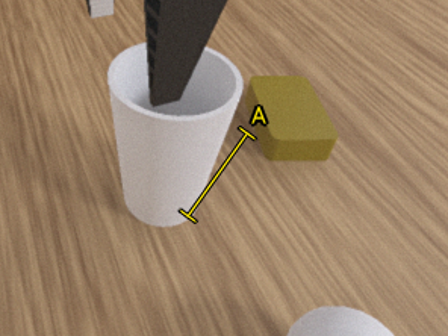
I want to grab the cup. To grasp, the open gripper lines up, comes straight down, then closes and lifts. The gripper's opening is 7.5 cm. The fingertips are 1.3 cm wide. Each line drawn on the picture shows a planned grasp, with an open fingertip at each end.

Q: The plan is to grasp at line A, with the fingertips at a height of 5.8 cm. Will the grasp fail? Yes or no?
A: Yes
